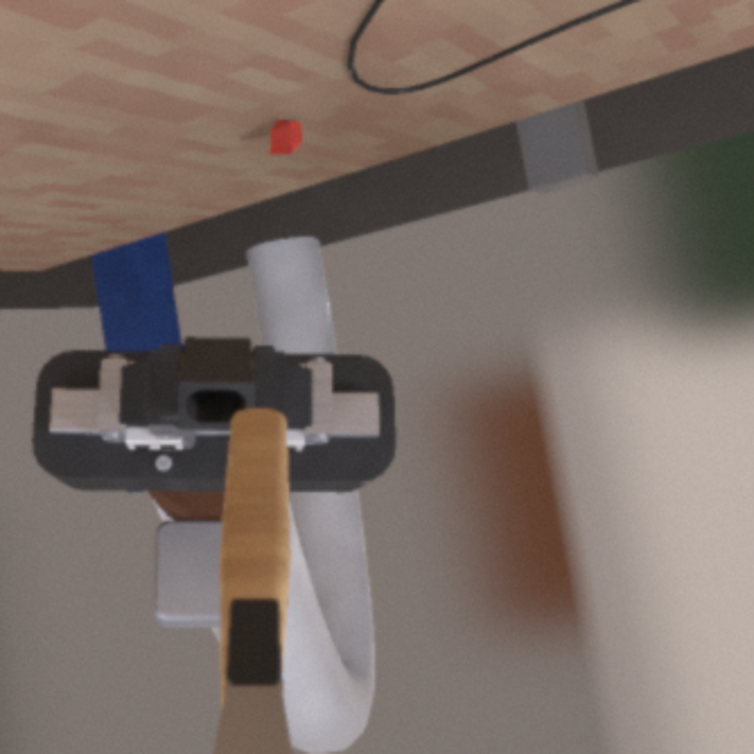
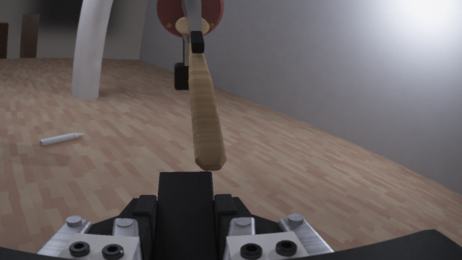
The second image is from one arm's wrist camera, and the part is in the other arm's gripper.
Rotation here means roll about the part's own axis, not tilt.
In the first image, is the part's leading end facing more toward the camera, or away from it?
away
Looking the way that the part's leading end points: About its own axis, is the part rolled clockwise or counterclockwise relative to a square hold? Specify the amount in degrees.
0°
